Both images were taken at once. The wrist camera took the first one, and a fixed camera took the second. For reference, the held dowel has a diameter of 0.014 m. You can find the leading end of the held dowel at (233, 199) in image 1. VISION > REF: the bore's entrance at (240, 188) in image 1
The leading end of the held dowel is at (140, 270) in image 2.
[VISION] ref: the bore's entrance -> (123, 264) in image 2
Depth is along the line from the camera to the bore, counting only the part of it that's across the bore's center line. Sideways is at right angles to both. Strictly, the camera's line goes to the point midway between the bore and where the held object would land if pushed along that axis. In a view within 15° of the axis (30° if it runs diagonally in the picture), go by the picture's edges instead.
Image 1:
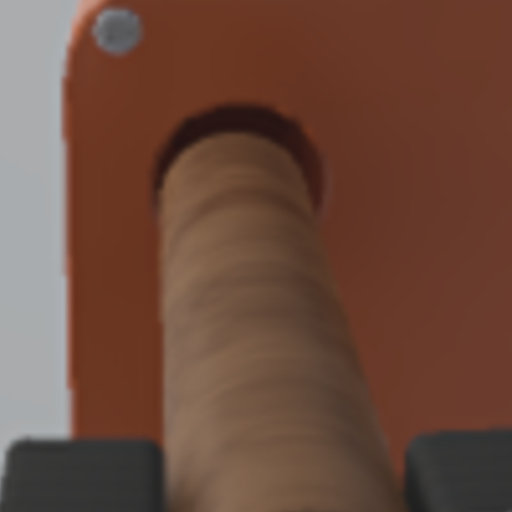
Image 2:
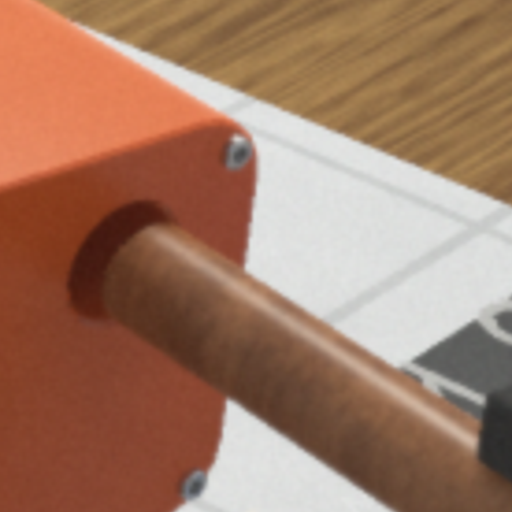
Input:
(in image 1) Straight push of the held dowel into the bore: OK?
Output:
Yes. It's lined up and straight, so guide it straight in.
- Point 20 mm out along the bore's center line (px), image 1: (254, 265)
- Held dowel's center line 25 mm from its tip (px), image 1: (250, 303)
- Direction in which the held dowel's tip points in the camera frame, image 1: [0.00, -0.16, 0.99]
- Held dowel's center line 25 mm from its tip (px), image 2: (287, 367)
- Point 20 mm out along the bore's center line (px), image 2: (238, 341)
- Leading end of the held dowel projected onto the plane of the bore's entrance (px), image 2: (124, 259)
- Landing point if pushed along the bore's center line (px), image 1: (232, 189)
